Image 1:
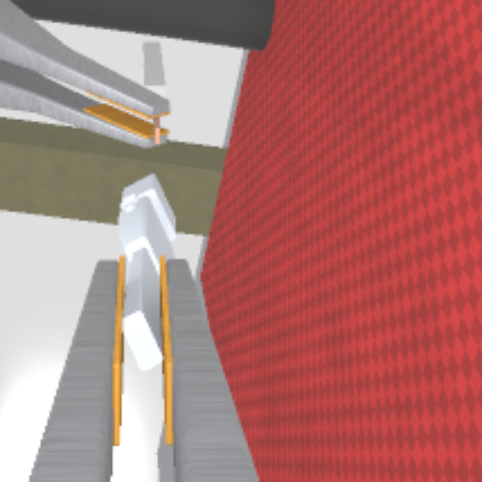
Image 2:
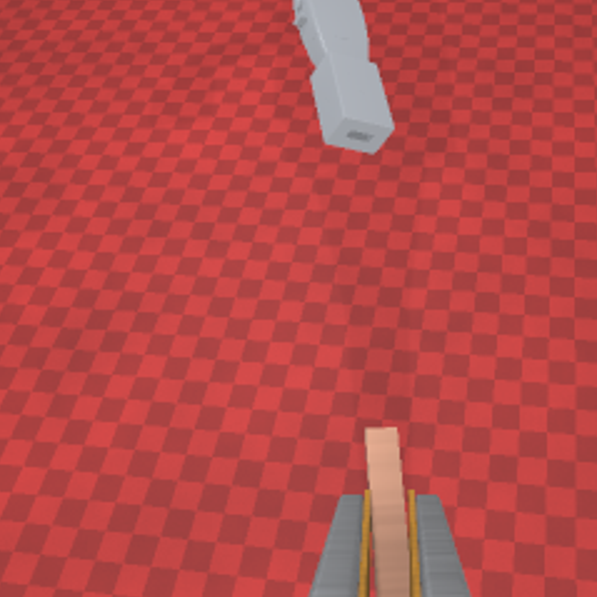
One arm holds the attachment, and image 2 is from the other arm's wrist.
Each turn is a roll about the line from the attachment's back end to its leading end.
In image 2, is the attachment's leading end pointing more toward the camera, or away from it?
toward
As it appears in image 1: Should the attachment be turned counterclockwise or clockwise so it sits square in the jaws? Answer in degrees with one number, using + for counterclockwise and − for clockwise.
-26
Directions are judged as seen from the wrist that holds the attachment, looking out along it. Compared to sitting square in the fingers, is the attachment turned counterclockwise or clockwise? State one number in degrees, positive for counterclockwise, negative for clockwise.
26
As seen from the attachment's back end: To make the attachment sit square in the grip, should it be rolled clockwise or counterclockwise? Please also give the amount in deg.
26° clockwise
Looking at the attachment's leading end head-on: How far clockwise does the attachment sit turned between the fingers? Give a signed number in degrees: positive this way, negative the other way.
26
